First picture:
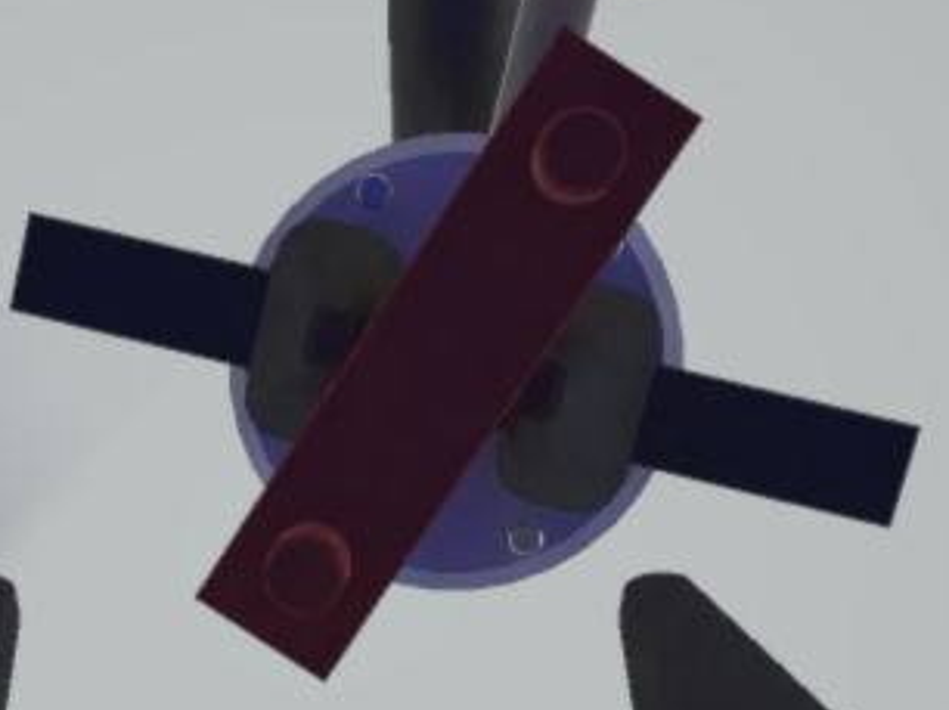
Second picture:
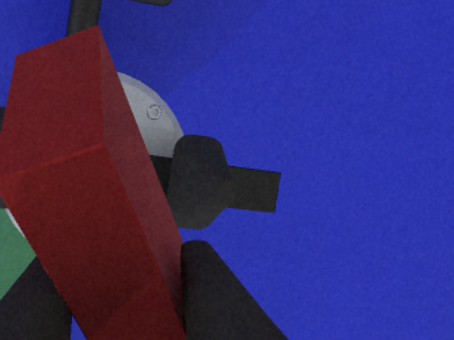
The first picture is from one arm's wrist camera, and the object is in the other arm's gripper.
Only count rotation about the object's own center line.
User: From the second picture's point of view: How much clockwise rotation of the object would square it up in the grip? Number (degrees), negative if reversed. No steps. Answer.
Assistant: 19
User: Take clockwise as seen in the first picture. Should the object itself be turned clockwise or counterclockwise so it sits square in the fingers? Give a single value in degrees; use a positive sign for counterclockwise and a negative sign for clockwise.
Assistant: 19
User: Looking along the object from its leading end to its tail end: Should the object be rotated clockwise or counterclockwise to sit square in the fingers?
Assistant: counterclockwise
